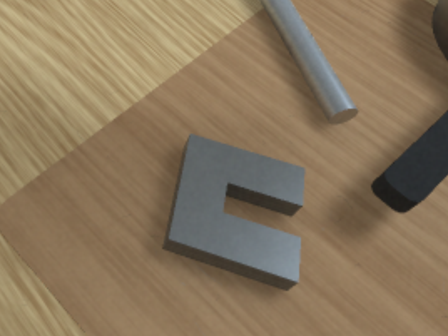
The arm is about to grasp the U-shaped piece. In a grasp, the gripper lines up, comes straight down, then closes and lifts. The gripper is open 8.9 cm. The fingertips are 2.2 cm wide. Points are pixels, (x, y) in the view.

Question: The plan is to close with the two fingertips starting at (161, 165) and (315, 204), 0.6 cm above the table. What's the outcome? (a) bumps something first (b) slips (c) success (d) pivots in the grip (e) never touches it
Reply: c
